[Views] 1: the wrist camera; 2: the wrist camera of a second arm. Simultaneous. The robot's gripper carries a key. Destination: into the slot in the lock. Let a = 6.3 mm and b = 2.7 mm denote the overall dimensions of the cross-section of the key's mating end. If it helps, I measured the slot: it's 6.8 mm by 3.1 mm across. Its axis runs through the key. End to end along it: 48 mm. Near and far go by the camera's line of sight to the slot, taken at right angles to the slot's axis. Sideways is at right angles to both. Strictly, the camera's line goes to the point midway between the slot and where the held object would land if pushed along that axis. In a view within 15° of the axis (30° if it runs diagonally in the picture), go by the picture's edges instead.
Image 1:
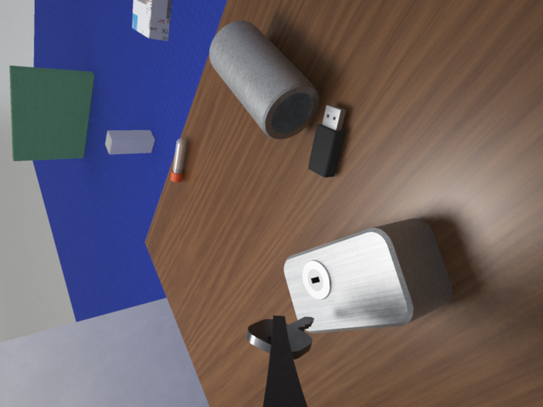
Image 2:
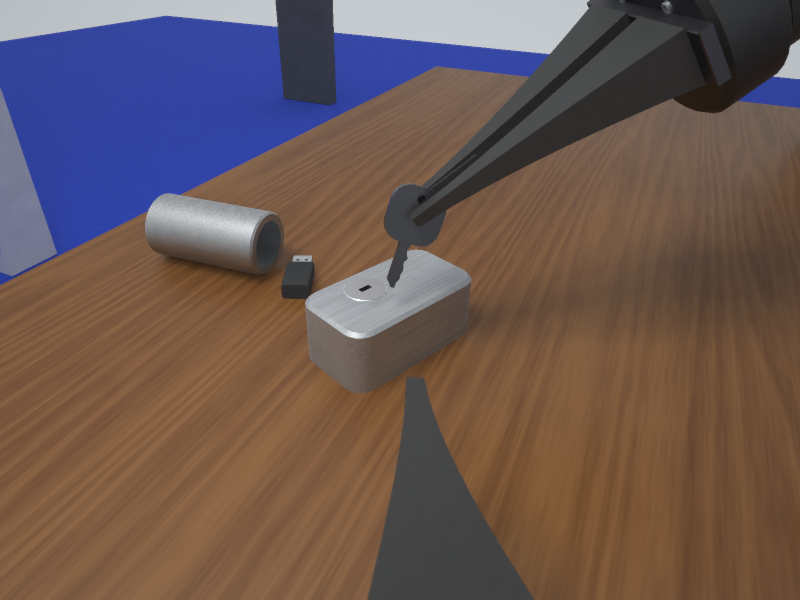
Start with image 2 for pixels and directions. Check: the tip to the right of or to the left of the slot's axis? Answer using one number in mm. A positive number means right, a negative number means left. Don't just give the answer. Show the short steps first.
Tip at (391, 286), slot at (365, 288)
Gap along the axis ≈ 9.9 mm
Pushed straight in, it lands at (391, 304)
Its miss has a component of 26.0 px right
Scale that way ≈ 2.07 px/mm
Offset = 26.0 / 2.07 = 12.6 mm
So: 12.6

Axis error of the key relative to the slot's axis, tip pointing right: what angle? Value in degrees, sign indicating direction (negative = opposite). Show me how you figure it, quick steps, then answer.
Tip at (391, 286)
30 mm back along its center line: (411, 225)
If it were straight, that would be at (392, 228)
The difference has a component of 20.2 px right
At about 2.25 px/mm, that's 20.2 / 2.25 = 9.0 mm
Its tail end leans asin(9.0 / 30) = 17° that way, so its tip points left
So: -17

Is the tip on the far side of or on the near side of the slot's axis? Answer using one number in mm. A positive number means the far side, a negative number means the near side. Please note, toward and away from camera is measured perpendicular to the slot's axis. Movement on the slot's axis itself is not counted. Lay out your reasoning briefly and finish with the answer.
Image 2: tip at (391, 286), slot at (365, 288)
Image 1: tip at (312, 320), slot at (315, 280)
Let g be the gap along the axis, d the offset away from image 2's camera, and s the offset to the right in image 2
s ≈ 12.6 mm
In image 2 it looks 0.7 mm out along the axis: 0.84 g + 0.53 d - 0.01 s = 0.7
In image 1 it looks 8.1 mm out along the axis: 0.76 g - 0.45 d - 0.46 s = 8.1
Solving: g = 9.9 mm, d = -14.1 mm
So: -14.1

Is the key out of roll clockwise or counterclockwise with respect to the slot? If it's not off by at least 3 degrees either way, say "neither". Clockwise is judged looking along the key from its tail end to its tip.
clockwise

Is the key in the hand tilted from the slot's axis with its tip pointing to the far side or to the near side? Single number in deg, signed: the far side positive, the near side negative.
-17

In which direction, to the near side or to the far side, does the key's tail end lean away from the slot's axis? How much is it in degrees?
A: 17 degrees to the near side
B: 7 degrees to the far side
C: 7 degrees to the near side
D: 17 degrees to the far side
D
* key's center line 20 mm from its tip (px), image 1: (294, 329)
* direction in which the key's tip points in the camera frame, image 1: [0.50, 0.01, 0.87]
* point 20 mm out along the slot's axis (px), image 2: (364, 252)
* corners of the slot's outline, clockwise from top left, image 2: (357, 289), (368, 284), (372, 287), (362, 292)
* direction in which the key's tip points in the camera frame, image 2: [-0.31, 0.92, 0.25]
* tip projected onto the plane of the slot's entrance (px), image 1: (325, 314)
